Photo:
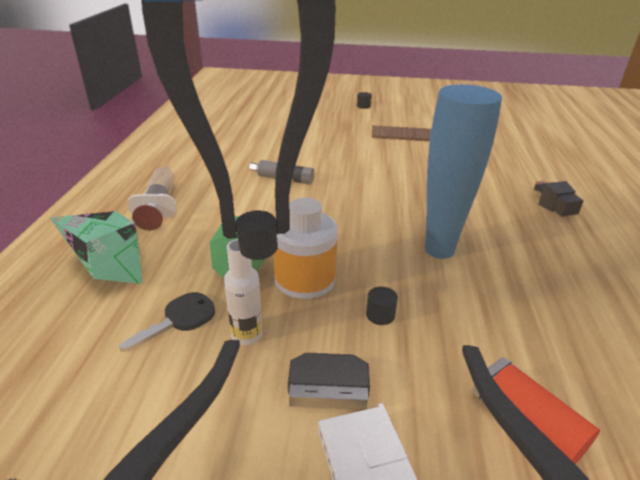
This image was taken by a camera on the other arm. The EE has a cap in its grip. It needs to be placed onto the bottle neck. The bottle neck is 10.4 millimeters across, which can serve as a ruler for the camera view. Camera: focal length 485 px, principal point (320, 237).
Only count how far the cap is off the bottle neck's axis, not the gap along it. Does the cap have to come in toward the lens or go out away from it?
out
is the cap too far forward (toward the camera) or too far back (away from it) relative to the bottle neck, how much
too far forward, 17 mm
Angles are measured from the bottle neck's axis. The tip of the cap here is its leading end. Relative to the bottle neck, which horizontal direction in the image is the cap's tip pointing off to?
Right
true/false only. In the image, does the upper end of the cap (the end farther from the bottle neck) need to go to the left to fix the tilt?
false
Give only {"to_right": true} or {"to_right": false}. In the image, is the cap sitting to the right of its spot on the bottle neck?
{"to_right": true}
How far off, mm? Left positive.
-9 mm
